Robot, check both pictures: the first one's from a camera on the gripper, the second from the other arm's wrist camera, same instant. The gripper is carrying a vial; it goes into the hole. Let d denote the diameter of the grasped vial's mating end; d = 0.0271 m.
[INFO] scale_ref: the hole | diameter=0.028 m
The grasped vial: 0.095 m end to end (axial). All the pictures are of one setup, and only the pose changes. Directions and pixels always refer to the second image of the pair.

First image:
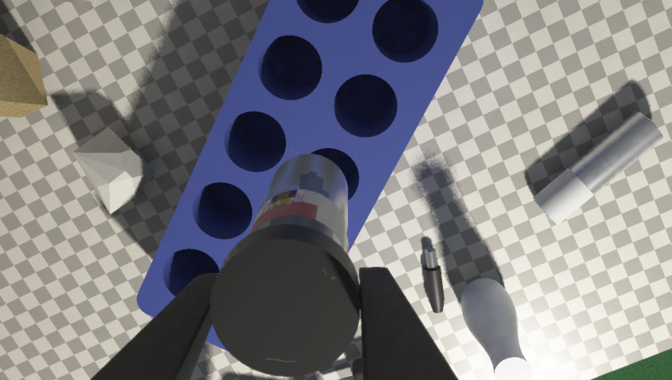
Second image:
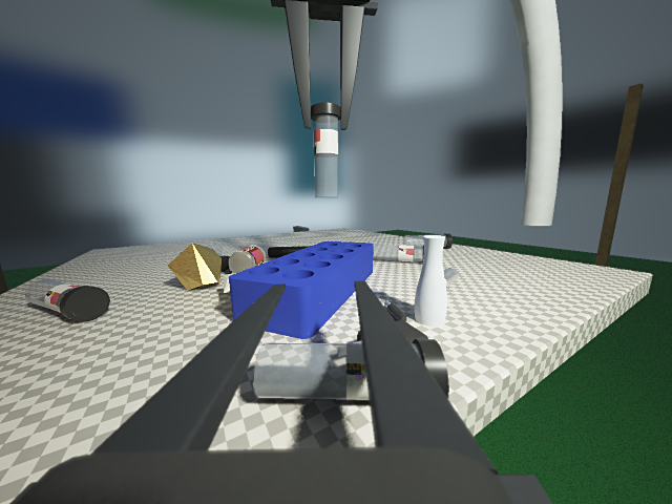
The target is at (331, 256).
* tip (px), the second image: (326, 198)

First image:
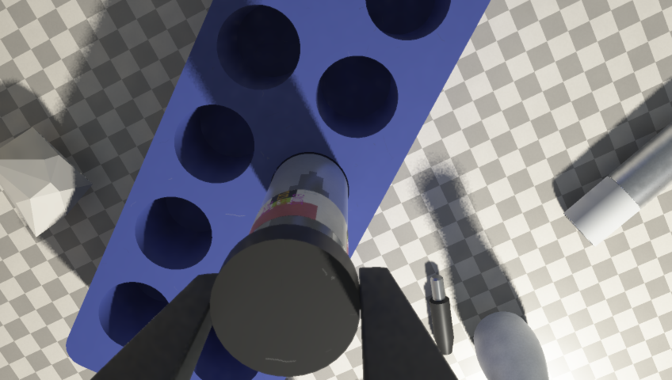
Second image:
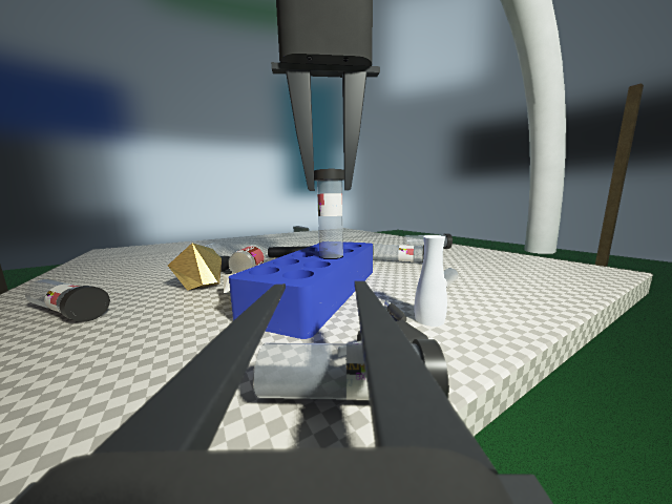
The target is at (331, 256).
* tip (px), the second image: (331, 256)

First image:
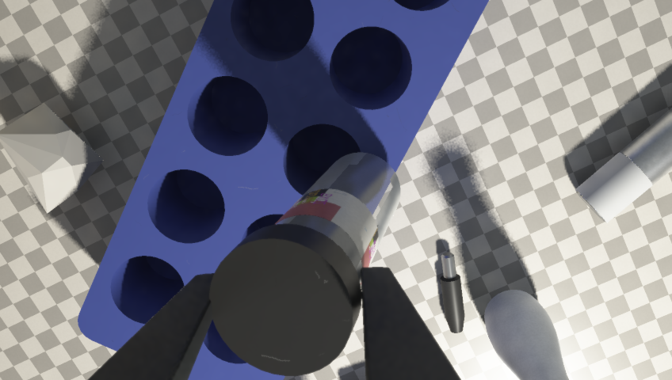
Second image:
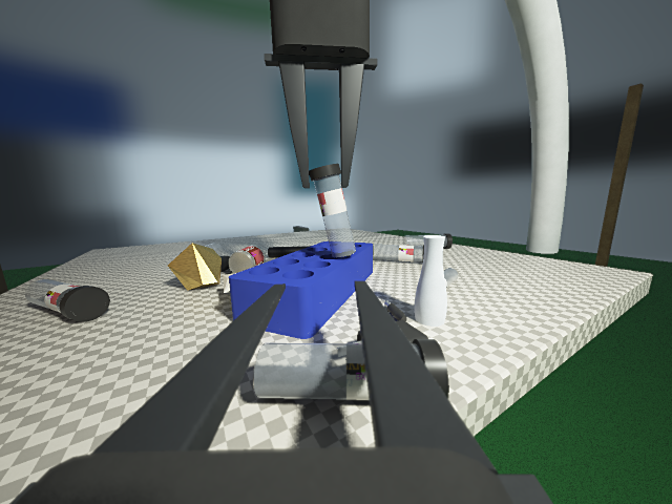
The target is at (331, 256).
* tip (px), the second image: (344, 254)

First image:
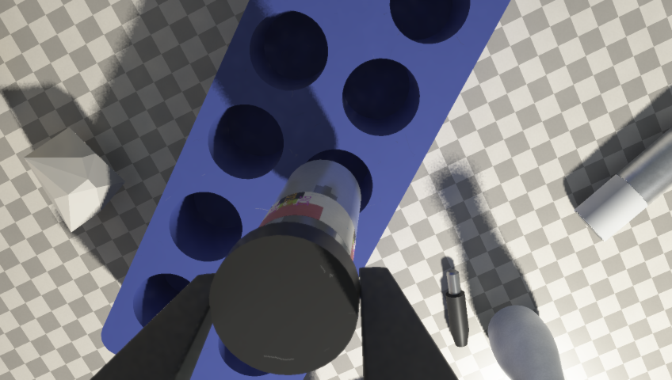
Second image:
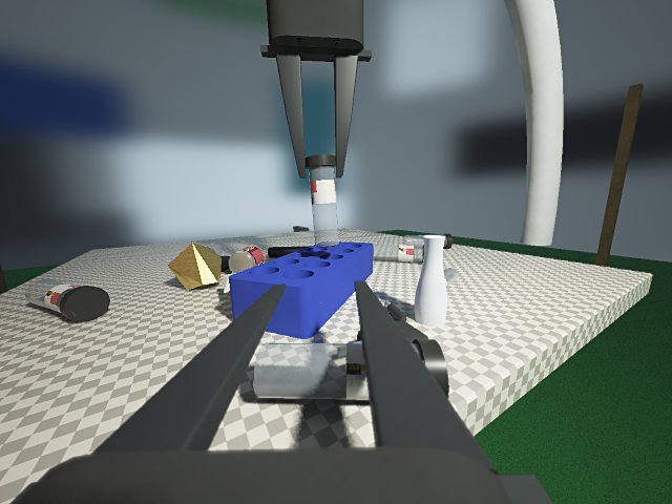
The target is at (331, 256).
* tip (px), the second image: (327, 245)
